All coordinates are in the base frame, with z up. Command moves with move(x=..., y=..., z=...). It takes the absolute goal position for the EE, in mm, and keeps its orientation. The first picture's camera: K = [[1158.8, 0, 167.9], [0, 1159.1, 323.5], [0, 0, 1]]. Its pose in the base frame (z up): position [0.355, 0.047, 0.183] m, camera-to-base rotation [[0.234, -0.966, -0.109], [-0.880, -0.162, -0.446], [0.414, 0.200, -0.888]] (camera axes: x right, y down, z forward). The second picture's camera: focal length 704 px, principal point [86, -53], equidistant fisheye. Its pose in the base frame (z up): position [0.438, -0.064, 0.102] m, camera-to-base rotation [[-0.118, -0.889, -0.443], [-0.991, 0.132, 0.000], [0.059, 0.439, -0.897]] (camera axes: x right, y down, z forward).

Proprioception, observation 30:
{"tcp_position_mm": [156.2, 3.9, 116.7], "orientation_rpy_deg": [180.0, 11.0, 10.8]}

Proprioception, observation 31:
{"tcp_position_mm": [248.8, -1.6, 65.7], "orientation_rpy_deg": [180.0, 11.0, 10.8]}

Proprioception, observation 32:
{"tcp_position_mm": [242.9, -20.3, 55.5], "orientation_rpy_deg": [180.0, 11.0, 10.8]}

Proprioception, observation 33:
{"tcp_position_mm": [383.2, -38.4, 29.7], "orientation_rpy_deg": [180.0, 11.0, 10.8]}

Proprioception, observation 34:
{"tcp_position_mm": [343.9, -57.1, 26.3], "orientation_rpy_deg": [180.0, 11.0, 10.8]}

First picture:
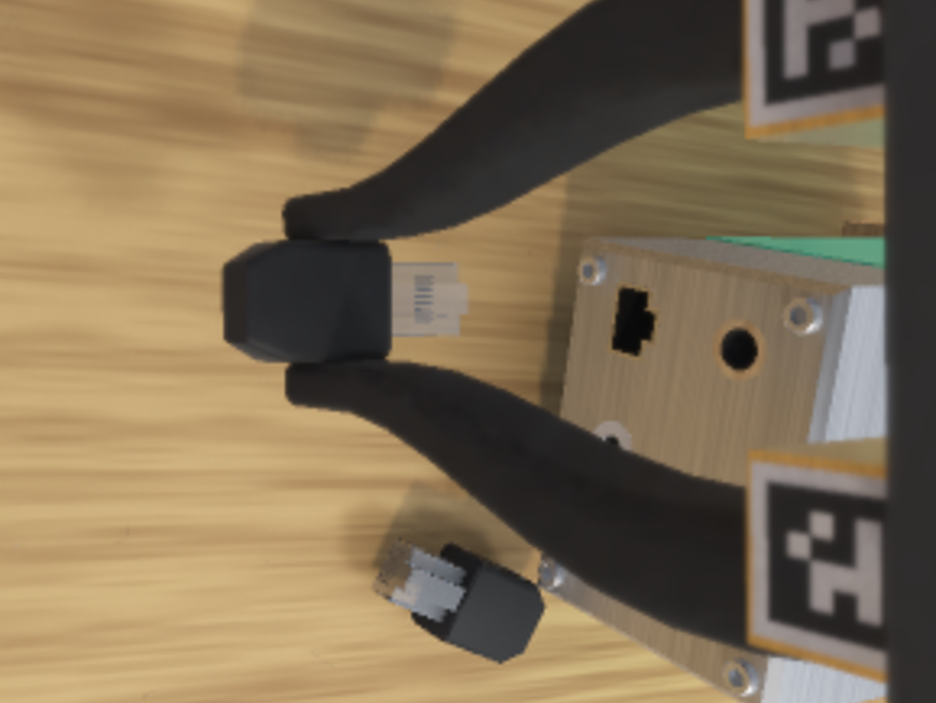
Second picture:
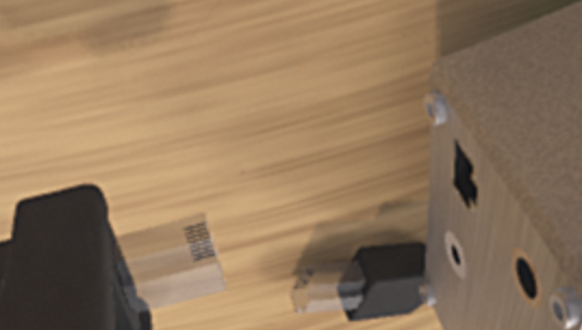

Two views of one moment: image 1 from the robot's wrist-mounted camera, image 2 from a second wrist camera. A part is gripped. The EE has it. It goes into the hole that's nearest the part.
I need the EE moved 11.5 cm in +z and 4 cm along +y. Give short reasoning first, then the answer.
Now at [343.9, -57.1, 26.3]
Move by [0.0, 40.0, 115.0]
x: 343.9 + 0.0 = 343.9
y: -57.1 + 40.0 = -17.1
z: 26.3 + 115.0 = 141.3
=> move(x=343.9, y=-17.1, z=141.3)

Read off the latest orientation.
[180.0, 11.0, 10.8]
